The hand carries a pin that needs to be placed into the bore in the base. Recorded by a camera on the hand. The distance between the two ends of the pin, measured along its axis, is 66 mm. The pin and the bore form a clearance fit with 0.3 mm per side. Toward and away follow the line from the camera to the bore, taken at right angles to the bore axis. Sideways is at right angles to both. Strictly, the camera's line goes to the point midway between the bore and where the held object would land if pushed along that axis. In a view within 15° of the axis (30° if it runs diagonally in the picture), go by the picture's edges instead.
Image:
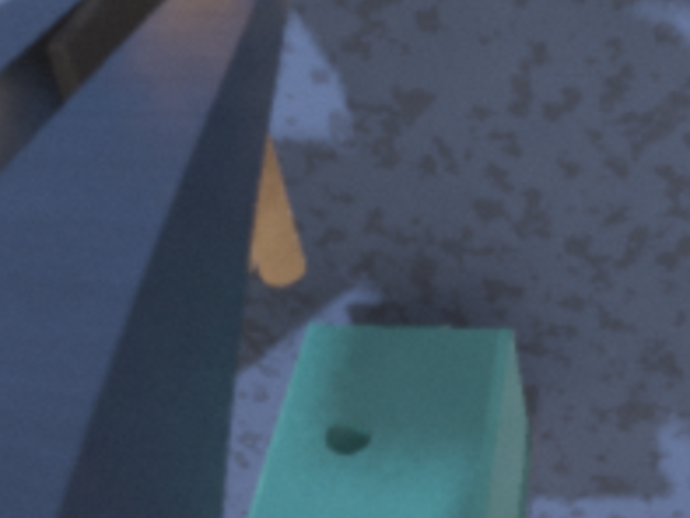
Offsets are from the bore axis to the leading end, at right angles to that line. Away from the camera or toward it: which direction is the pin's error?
Away from the camera.
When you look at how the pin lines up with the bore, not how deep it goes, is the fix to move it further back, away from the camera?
No
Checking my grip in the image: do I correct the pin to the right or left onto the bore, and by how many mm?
Right, 1 mm
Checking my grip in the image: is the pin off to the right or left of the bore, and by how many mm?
Left, 1 mm
